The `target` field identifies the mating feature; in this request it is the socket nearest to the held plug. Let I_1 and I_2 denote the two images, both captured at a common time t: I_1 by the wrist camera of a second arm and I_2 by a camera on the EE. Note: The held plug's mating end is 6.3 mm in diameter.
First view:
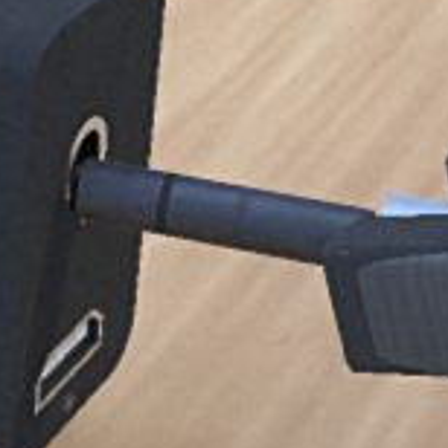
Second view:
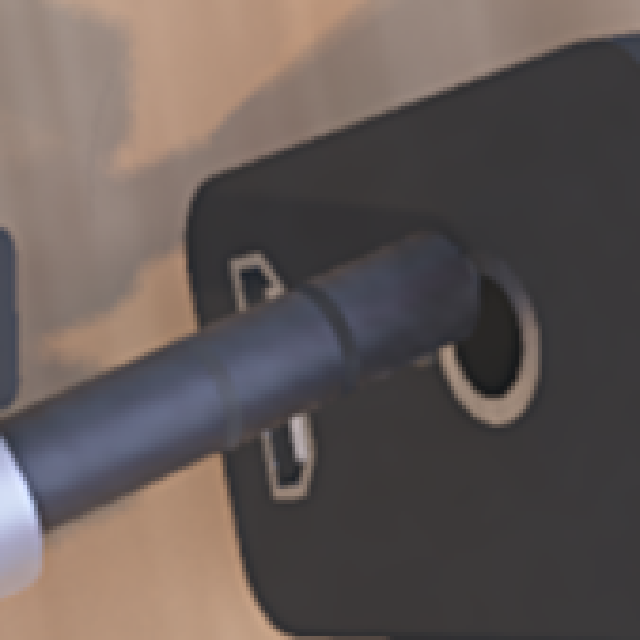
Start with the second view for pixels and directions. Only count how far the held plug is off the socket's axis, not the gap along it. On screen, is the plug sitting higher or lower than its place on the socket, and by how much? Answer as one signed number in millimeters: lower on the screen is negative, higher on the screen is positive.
+3 mm
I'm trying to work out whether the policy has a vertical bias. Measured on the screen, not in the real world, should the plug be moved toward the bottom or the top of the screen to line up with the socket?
Bottom
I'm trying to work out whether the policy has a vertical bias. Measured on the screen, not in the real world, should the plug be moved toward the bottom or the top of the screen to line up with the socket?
Bottom
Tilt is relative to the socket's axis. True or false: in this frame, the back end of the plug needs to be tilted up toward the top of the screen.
True
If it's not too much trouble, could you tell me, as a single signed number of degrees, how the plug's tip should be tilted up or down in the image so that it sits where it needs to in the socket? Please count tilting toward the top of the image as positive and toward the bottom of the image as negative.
-11.9°
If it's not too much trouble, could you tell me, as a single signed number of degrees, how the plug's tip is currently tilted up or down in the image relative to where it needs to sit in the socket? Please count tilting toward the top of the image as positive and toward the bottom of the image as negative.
+11.9°
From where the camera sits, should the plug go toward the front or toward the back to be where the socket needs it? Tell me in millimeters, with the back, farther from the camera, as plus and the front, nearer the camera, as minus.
-1 mm
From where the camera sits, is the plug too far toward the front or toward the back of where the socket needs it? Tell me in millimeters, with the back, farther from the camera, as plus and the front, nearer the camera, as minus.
+1 mm
